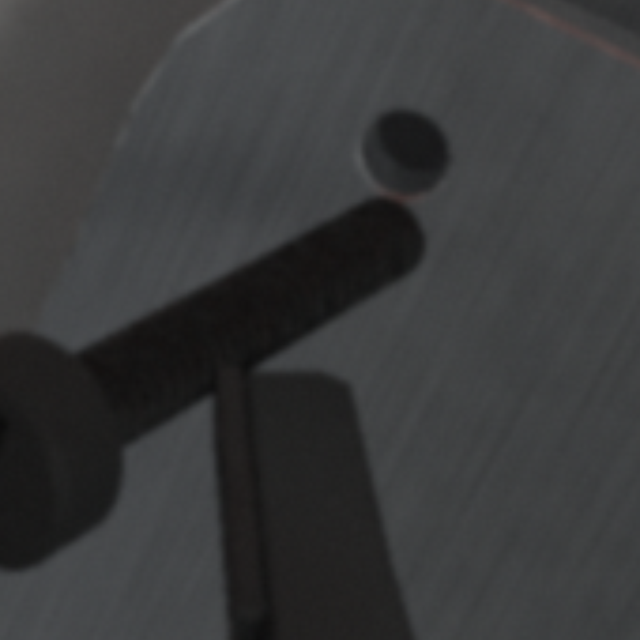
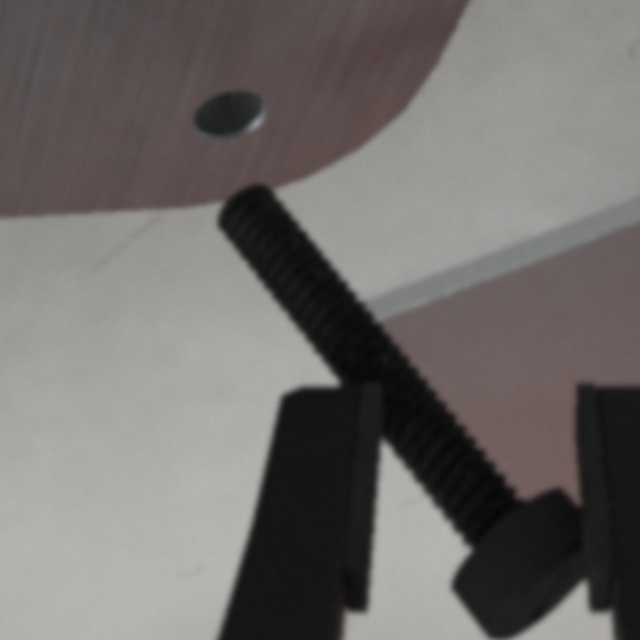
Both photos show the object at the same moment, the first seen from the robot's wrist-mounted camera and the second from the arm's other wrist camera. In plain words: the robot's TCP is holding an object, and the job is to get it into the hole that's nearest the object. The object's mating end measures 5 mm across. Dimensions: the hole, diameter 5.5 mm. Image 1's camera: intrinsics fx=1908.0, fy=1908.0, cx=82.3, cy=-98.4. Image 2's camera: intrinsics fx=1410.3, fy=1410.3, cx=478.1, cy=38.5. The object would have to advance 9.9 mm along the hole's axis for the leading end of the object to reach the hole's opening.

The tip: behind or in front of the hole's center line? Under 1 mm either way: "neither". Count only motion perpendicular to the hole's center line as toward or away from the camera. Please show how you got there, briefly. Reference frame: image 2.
Image 2: tip at (243,206), hole at (229,116)
Image 1: tip at (389,235), hole at (404,155)
Let g be the gap along the axis, d the offset away from image 2's camera, and s the offset to the right in image 2
s ≈ -1.1 mm
In image 2 it looks 6.8 mm out along the axis: 0.79 g + 0.62 d = 6.8
In image 1 it looks 4.3 mm out along the axis: 0.36 g - 0.79 d + 0.49 s = 4.3
Solving: g = 9.9 mm, d = -1.6 mm
Final answer: In front
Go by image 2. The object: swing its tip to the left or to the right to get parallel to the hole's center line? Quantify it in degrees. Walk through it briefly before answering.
Tip at (243,206)
30 mm back along its center line: (489,515)
If it were straight, that would be at (362,584)
The difference has a component of 143.5 px to the right
At about 15.92 px/mm, that's 143.5 / 15.92 = 9.0 mm
Its back end leans asin(9.0 / 30) = 17° that way, so its tip points to the left
Final answer: Right, 17°
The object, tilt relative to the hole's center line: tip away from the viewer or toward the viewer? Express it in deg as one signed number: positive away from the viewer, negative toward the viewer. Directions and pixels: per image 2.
-1
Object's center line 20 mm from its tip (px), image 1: (192,347)
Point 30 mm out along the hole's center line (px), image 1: (283,341)
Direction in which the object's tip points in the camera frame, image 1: [0.61, -0.14, 0.78]
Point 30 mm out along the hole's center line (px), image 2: (336,448)
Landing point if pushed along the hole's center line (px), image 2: (212,108)
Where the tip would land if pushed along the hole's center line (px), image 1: (421,182)
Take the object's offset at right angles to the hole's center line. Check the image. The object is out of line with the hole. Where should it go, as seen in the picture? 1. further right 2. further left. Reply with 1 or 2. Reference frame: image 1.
2
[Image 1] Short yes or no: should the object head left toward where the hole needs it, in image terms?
Yes
